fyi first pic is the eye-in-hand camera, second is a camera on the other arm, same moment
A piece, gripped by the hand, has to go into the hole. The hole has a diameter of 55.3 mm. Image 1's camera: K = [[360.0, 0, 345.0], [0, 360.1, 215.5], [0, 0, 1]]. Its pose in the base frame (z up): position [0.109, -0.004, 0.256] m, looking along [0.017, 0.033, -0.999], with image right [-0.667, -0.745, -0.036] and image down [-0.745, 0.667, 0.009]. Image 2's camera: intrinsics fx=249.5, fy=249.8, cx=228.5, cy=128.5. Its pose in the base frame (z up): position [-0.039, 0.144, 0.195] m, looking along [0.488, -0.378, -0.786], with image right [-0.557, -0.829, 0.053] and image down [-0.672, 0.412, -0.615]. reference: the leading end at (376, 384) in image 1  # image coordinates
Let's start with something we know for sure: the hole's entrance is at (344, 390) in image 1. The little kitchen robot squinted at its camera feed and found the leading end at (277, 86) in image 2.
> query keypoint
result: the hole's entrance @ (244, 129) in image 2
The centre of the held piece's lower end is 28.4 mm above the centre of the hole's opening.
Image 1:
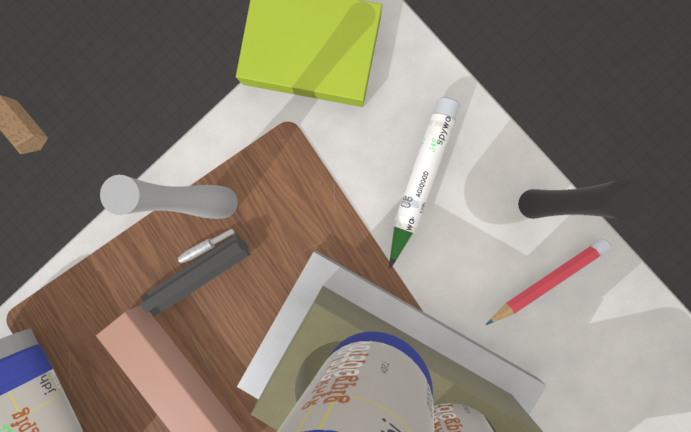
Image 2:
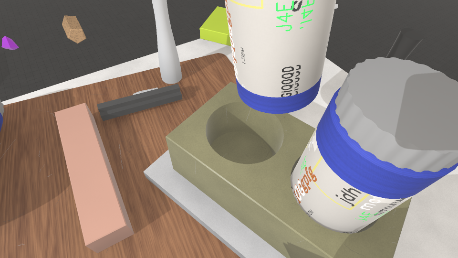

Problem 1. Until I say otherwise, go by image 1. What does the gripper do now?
Swing the piece's tail end 11° right, pivoting on its leading end. Shift the piece 16.8 mm left and 16.9 mm farther from the camera. Then slide it straight in.
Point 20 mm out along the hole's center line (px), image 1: (342, 409)
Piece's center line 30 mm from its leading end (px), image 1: (366, 419)
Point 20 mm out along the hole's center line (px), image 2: (248, 110)
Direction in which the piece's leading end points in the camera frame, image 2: [0.13, 0.63, 0.76]
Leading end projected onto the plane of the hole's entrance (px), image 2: (269, 115)
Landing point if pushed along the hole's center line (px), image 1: (374, 360)
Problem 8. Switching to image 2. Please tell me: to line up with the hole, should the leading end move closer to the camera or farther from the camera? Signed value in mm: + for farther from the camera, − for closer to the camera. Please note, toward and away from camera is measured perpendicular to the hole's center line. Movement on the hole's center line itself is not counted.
-18.6
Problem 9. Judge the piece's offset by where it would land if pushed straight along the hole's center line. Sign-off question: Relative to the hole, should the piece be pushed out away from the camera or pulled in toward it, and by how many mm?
In toward the camera, 18.6 mm
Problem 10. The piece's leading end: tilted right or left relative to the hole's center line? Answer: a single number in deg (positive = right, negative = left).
11
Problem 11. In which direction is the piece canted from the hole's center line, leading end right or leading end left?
Right
